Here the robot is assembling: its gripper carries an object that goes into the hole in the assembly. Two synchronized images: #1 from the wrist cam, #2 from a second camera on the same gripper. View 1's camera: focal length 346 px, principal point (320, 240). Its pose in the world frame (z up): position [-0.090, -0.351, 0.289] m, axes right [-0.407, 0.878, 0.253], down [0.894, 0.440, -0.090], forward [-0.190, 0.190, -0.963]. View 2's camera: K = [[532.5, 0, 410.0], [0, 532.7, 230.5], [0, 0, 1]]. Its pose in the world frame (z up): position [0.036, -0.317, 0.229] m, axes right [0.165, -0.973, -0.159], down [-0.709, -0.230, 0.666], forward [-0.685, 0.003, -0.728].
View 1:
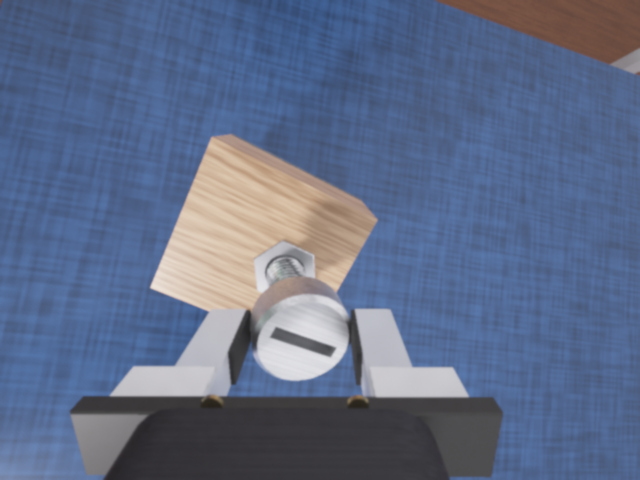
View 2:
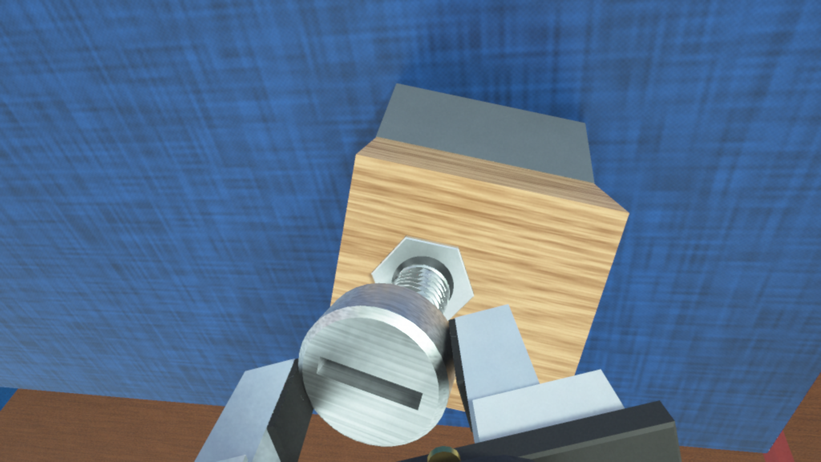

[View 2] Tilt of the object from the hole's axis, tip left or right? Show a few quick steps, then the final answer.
Tip at (422, 290)
50 mm back along its center line: (377, 367)
If it were straight, that would be at (409, 370)
The difference has a component of 32.2 px left
At about 4.02 px/mm, that's 32.2 / 4.02 = 8.0 mm
Its tail end leans asin(8.0 / 50) = 9° that way, so its tip points right
Answer: right

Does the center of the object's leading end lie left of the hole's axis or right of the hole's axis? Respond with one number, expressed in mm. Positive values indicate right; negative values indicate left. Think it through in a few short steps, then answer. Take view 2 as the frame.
Tip at (422, 290), hole at (422, 285)
Gap along the axis ≈ 2.6 mm
Pushed straight in, it lands at (422, 287)
Its miss has a component of 0.4 px right
Scale that way ≈ 2.93 px/mm
Offset = 0.4 / 2.93 = 0.1 mm
Answer: 0.1

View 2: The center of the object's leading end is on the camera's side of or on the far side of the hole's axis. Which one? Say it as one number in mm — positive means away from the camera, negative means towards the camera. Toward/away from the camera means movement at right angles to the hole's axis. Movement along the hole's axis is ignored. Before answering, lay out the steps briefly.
View 2: tip at (422, 290), hole at (422, 285)
View 1: tip at (285, 274), hole at (285, 273)
Let g be the gap along the axis, d the offset away from view 2's camera, and s the offset to the right in view 2
s ≈ 0.2 mm
In view 2 it looks 1.8 mm out along the axis: 0.39 g + 0.92 d = 1.8
In view 1 it looks 0.3 mm out along the axis: 0.4 g - 0.87 d - 0.27 s = 0.3
Solving: g = 2.7 mm, d = 0.8 mm
Answer: 0.8
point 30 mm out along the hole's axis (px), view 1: (282, 300)
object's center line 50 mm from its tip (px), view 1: (301, 331)
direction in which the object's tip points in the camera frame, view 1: [-0.21, -0.35, 0.91]
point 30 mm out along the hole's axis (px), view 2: (416, 325)
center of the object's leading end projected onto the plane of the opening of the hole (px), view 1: (285, 272)
